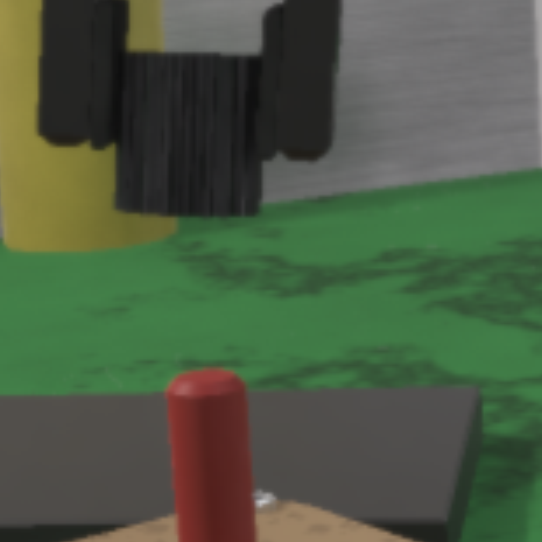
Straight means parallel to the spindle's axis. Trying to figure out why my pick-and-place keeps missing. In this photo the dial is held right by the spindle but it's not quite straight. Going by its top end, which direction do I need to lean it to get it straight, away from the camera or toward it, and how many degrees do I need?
Toward the camera, 4°

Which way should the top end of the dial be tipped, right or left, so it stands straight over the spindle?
It should be tipped left.

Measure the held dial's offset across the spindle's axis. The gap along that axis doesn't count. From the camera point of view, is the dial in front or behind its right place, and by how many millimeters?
Behind, 3.1 mm

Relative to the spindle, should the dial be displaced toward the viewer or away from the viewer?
Toward the viewer
